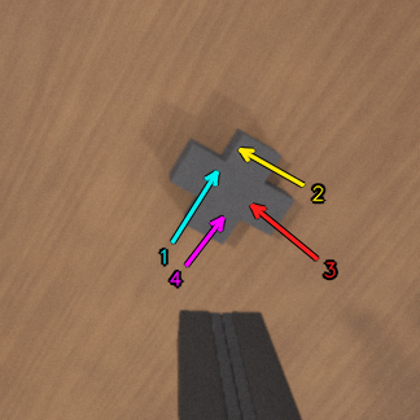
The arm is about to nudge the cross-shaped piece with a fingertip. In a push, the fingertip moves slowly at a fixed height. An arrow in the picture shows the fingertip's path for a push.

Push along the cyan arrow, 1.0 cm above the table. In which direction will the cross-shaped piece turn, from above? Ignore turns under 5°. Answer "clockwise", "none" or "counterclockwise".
clockwise
